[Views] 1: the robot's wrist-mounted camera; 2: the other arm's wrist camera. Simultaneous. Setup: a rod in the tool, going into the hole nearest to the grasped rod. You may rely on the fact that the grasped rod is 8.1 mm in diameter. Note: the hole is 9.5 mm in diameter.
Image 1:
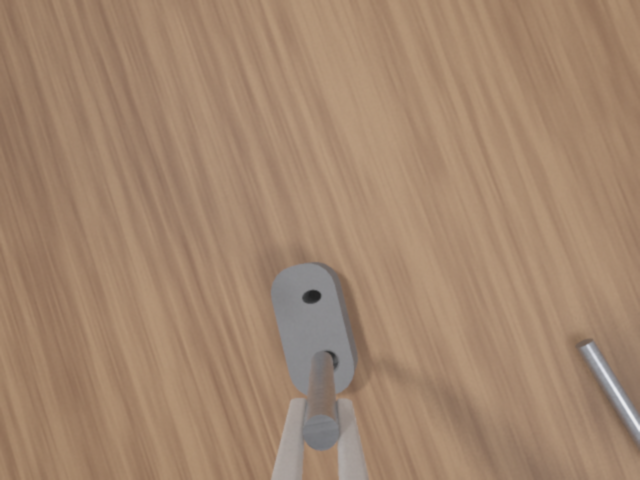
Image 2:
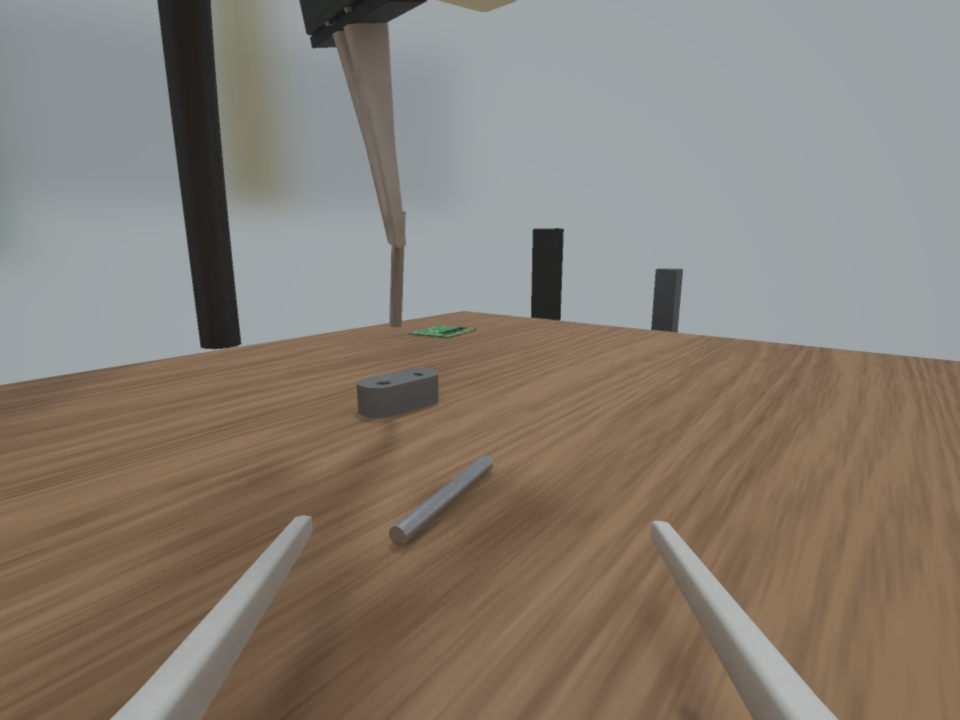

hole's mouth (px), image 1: (327, 361)
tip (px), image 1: (321, 362)
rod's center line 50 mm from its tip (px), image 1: (321, 403)
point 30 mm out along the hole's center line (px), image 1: (316, 379)
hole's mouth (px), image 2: (383, 382)
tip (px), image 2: (395, 325)
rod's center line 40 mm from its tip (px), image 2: (397, 264)
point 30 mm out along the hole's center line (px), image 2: (381, 337)
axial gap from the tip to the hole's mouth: 37.6 mm
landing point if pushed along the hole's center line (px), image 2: (397, 381)
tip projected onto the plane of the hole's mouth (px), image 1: (334, 342)

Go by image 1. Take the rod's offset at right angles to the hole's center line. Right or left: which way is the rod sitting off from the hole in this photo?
right

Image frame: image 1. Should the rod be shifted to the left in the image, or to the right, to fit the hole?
It should be shifted to the left.

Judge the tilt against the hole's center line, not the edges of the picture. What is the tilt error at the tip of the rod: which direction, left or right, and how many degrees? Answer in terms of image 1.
Left, 9°

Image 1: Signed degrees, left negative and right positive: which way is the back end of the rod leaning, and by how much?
+9°

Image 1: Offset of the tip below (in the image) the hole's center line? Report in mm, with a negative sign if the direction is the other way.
-8.6

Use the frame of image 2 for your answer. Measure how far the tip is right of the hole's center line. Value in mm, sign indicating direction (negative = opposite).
9.2

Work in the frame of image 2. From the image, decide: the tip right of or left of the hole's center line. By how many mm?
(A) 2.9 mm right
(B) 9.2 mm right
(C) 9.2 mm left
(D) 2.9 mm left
B
